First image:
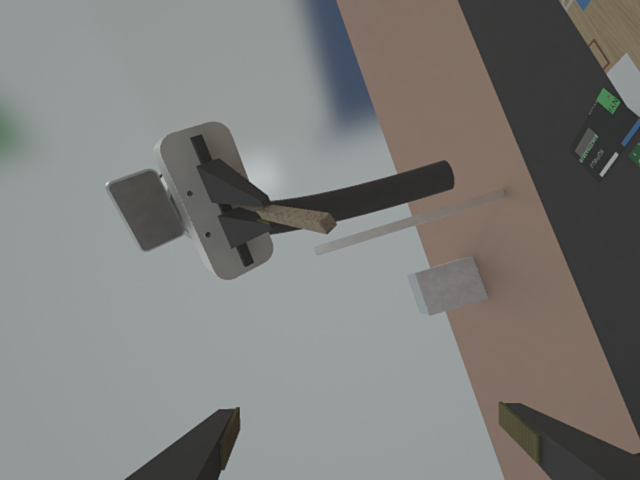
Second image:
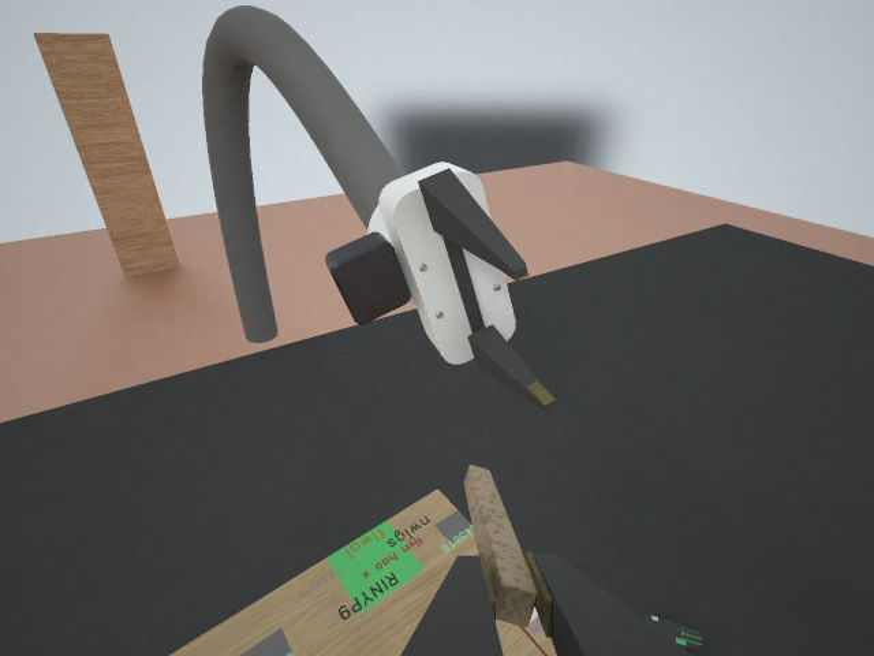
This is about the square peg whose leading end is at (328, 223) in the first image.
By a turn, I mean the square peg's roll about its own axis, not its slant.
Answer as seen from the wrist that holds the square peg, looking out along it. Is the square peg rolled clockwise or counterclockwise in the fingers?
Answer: Clockwise
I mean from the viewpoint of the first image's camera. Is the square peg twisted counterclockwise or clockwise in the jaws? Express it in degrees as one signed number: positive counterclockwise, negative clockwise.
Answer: 18
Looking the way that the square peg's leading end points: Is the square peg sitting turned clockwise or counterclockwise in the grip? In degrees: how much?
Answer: Clockwise, 18°
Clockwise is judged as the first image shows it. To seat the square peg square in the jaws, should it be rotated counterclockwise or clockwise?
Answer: Clockwise
